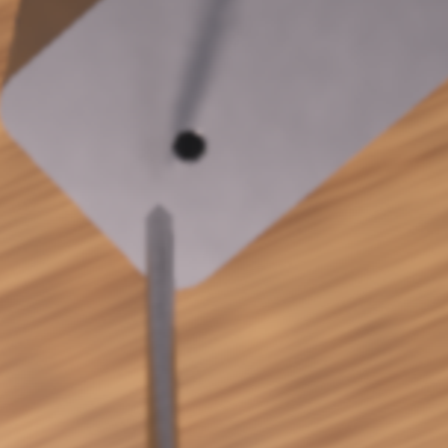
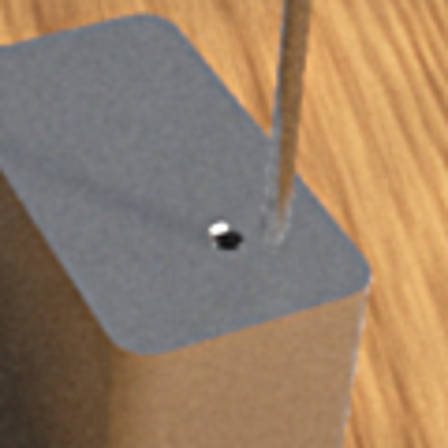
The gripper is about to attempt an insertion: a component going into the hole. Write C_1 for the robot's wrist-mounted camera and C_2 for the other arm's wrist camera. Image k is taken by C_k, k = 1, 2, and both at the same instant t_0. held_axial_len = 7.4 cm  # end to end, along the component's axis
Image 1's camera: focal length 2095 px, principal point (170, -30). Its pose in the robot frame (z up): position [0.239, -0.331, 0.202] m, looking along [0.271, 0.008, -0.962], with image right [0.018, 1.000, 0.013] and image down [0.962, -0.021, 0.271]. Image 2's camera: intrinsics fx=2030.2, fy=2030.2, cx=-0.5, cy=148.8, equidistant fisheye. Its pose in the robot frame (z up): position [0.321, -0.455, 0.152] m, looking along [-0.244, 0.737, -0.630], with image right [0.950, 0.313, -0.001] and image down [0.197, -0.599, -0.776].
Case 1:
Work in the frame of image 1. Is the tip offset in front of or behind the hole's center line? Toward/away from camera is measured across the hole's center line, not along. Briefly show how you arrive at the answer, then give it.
Image 1: tip at (159, 205), hole at (189, 146)
Image 2: tip at (272, 253), hole at (226, 237)
Let g be the gap along the axis, d the offset away from image 1's camera, and s the offset to the right in image 1
s ≈ -2.7 mm
In image 1 it looks 4.6 mm out along the axis: 0.35 g + 0.94 d + 0.02 s = 4.6
In image 2 it looks -0.9 mm out along the axis: 0.75 g - 0.1 d + 0.65 s = -0.9
Solving: g = 1.7 mm, d = 4.3 mm
So: Behind

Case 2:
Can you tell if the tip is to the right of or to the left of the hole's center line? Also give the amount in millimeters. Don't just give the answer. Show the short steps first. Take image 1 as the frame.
Tip at (159, 205), hole at (189, 146)
Gap along the axis ≈ 1.7 mm
Pushed straight in, it lands at (158, 197)
Its miss has a component of 33.0 px to the left
Scale that way ≈ 12.06 px/mm
Offset = 33.0 / 12.06 = 2.7 mm
So: 2.7 mm left
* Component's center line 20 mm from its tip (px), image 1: (160, 307)
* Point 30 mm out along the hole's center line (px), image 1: (199, 300)
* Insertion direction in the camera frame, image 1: [-0.01, -0.27, 0.96]
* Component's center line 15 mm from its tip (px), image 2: (287, 109)
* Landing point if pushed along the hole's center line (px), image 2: (270, 268)

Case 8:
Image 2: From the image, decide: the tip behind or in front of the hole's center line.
In front

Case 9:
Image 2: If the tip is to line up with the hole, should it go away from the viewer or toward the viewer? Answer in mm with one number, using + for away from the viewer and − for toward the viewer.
3.3
